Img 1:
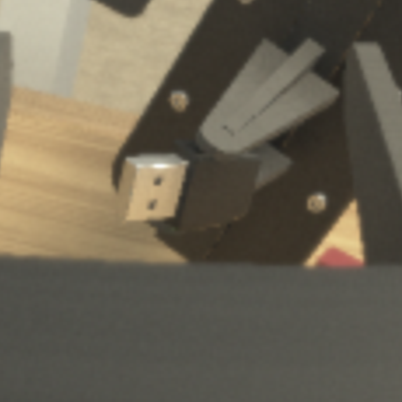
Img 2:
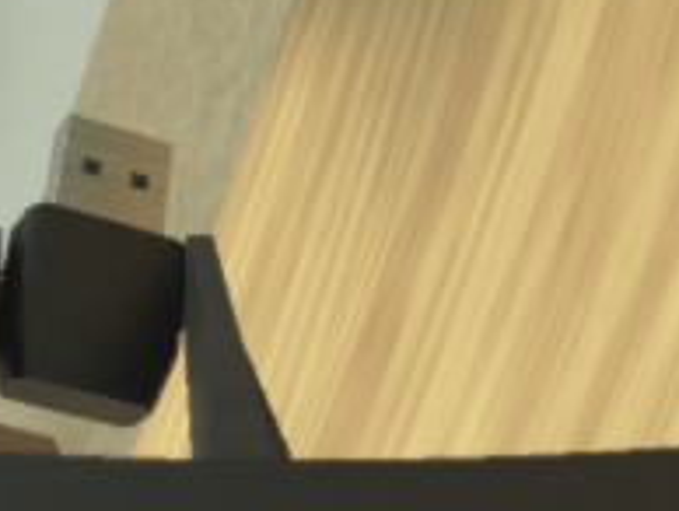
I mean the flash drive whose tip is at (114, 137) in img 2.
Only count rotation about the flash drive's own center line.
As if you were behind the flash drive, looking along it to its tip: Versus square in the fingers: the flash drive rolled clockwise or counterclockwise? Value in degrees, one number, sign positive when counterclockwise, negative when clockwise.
-18
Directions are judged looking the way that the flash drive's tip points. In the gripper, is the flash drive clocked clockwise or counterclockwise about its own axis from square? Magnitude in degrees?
Clockwise, 18 deg
